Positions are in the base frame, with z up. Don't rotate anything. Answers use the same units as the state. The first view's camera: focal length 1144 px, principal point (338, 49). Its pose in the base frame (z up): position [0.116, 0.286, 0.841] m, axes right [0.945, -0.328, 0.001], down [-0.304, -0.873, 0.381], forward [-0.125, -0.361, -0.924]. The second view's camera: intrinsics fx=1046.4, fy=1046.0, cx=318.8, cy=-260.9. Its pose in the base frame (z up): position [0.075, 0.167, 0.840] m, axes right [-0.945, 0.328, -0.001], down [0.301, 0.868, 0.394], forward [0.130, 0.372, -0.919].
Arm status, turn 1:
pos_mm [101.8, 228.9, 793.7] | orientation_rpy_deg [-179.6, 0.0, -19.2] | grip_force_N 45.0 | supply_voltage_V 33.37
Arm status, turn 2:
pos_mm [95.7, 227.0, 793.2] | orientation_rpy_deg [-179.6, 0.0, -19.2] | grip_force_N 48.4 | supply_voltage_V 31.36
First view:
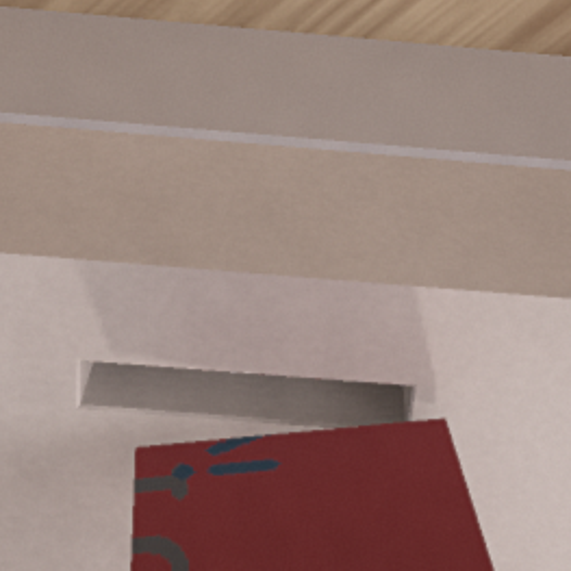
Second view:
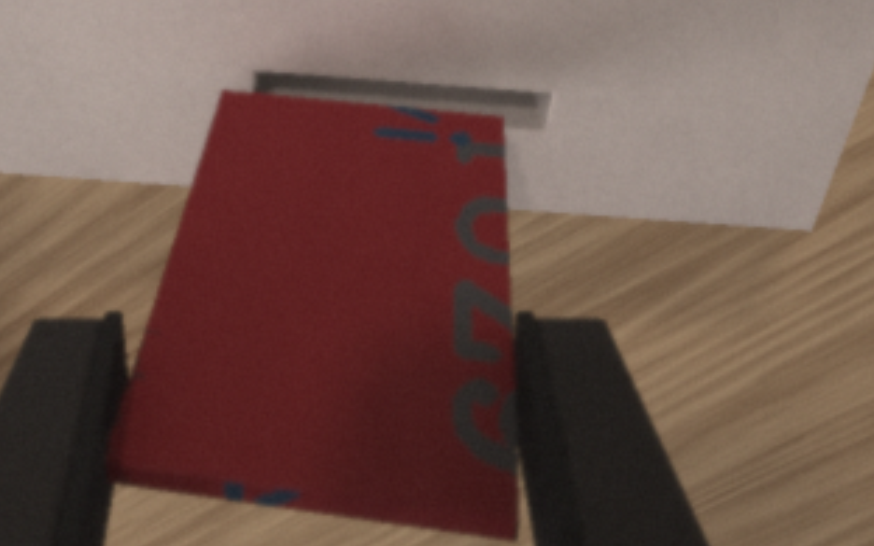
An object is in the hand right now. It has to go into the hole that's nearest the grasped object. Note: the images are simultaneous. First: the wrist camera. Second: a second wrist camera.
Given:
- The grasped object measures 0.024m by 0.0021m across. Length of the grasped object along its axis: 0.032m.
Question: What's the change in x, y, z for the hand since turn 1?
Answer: [-6.1, -1.9, -0.5]

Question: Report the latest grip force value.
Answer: 48.4 N

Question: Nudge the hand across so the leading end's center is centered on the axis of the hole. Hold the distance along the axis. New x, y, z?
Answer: [92.7, 230.0, 793.2]
